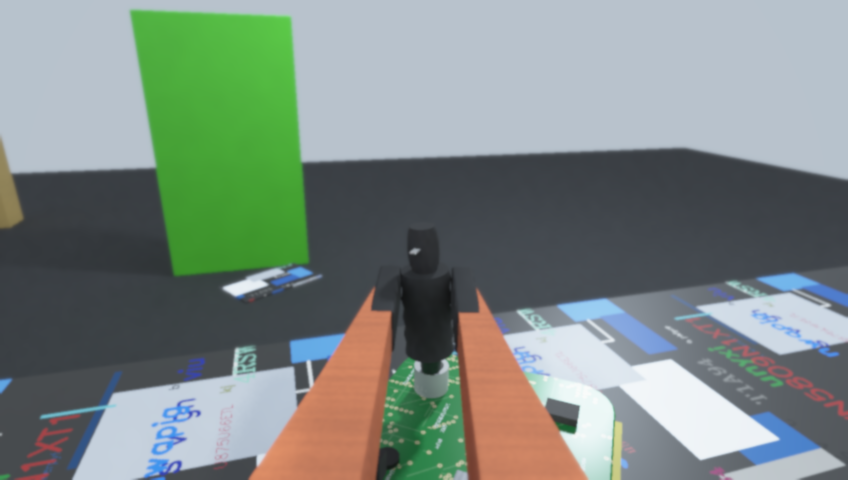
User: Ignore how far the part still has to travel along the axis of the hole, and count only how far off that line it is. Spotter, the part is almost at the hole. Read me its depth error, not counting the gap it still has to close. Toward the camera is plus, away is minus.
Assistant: +3.0 mm

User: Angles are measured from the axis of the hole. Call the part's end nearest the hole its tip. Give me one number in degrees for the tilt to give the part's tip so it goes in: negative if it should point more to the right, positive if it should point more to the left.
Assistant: +4.1°

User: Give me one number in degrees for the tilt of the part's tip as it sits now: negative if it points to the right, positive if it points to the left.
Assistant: -4.1°

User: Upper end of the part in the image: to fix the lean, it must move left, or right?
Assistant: right
